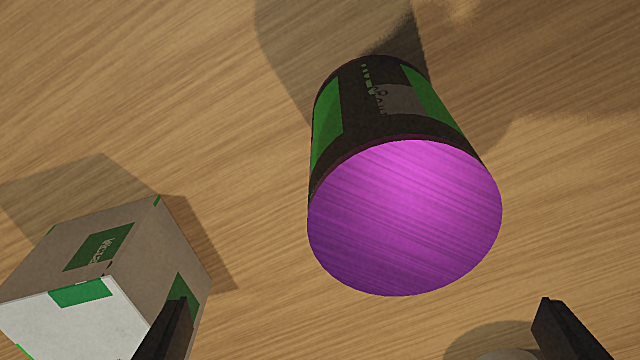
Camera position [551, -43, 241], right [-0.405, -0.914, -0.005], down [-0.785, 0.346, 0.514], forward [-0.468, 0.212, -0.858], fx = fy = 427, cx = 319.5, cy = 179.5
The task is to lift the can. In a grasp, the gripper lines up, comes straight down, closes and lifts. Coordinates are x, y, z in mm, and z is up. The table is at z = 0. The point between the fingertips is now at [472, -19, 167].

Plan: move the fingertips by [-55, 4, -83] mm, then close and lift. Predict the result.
It slips out as the fingers close.
